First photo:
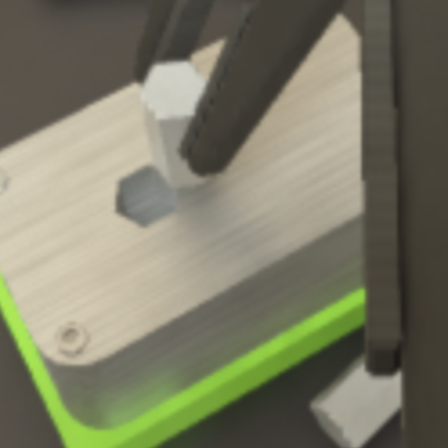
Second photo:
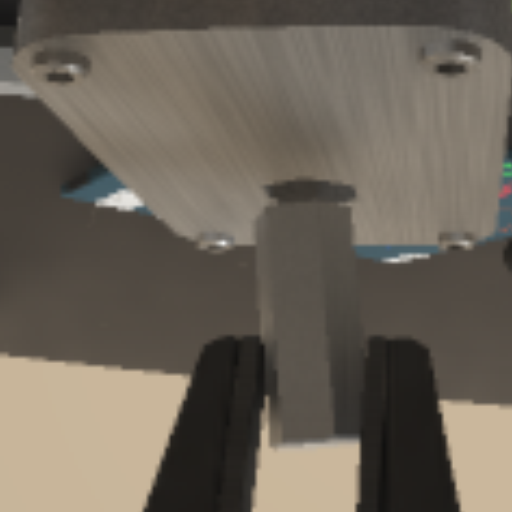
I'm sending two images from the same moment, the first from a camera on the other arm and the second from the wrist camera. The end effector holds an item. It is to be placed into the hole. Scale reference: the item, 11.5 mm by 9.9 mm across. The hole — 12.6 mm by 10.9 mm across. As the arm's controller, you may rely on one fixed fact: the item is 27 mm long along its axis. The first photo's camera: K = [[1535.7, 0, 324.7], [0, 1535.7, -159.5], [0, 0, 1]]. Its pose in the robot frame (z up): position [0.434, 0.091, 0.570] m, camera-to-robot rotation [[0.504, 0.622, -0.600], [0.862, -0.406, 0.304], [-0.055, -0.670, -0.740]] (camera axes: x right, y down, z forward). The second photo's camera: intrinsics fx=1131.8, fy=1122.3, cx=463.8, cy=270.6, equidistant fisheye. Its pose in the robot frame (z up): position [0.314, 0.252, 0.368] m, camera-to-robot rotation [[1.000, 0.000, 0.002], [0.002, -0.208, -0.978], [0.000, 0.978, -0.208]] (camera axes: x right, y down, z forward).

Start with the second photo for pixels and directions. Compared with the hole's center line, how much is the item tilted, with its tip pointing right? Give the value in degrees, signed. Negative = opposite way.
-6
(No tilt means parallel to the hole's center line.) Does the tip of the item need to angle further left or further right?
Further right
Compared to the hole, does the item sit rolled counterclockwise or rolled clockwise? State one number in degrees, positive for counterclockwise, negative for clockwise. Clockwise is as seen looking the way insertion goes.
-23
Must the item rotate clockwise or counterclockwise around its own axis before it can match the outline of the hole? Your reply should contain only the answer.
Counterclockwise
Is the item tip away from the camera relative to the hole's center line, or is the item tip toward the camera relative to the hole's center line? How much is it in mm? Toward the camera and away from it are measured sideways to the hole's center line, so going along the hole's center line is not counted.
Toward, 8 mm
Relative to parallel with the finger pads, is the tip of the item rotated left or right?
Left
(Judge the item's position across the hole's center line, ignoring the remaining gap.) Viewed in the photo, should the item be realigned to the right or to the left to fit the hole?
Right
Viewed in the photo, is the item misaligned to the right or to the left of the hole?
Left
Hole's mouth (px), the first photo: (147, 195)
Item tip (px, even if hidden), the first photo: (186, 160)
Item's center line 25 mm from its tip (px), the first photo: (174, 93)
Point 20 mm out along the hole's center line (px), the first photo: (130, 135)
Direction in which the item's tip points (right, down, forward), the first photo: [0.00, 0.60, 0.80]
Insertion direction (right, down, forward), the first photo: [0.05, 0.67, 0.74]
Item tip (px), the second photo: (301, 211)
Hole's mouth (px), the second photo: (310, 192)
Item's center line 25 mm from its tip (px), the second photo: (319, 430)
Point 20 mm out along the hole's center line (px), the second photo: (306, 355)
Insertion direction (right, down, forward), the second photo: [0.00, -0.98, 0.21]
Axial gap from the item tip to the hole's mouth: 5 mm
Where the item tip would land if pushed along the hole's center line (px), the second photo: (303, 173)
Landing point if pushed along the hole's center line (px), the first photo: (189, 174)
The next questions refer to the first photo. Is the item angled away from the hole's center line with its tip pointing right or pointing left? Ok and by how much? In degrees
Left, 1°
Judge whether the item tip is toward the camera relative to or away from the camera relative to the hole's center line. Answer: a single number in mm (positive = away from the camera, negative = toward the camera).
2
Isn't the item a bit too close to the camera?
No
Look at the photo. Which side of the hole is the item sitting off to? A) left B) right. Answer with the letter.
B
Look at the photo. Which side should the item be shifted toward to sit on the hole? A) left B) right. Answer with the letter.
A
